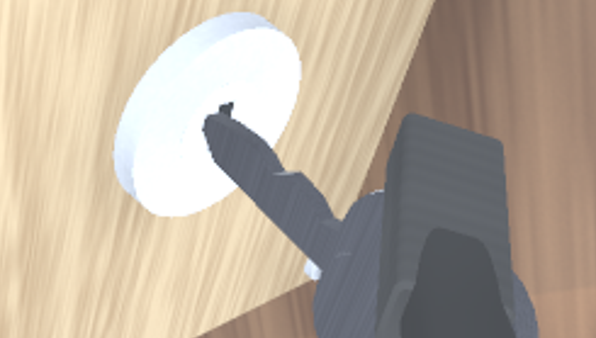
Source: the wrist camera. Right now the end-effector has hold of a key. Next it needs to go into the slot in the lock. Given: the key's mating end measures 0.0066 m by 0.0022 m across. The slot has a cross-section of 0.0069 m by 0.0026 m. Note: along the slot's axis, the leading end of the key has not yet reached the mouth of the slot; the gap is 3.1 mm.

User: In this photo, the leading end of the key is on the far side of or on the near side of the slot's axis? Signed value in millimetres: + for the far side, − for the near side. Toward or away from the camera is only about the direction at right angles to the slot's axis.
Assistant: -7

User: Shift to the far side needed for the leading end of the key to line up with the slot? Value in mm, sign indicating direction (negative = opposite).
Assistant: 7

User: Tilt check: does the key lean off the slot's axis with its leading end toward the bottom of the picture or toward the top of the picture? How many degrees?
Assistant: 4° up

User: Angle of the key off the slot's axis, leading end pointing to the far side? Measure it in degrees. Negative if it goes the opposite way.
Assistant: 4

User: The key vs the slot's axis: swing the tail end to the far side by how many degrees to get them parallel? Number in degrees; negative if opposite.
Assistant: 4
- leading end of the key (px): (211, 120)
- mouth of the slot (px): (220, 126)
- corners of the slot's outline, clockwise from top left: (219, 105), (235, 100), (222, 146), (206, 152)
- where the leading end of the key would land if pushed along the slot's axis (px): (193, 105)
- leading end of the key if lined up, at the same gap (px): (238, 141)
